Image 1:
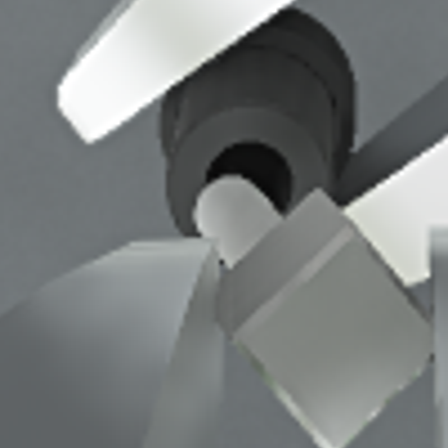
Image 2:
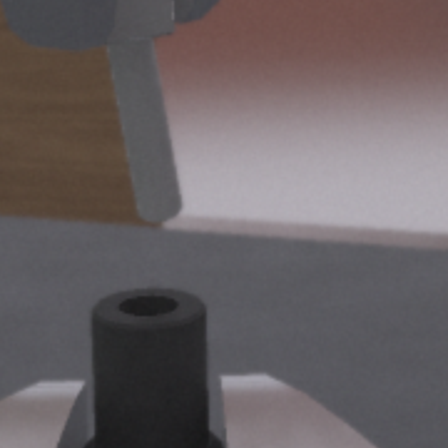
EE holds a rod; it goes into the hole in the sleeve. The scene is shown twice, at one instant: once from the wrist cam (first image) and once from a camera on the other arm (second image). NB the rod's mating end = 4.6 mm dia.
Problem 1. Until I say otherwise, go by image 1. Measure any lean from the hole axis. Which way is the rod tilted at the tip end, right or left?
Left

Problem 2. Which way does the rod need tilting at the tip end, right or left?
Right
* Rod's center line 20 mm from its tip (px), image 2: (128, 34)
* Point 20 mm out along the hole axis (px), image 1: (236, 278)
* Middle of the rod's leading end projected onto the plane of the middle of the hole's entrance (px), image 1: (234, 168)
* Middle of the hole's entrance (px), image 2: (148, 305)

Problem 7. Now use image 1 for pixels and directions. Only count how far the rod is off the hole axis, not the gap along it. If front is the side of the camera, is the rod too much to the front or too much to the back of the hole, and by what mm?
Too much to the front, 1.1 mm.

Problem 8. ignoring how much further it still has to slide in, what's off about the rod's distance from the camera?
it's too close
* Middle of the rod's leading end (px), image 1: (228, 210)

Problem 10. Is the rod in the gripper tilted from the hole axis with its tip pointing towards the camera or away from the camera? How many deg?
Away, 5 degrees
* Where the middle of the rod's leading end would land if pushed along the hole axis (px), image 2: (163, 305)
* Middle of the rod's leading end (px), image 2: (161, 212)
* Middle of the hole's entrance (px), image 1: (249, 185)
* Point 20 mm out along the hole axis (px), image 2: (142, 113)
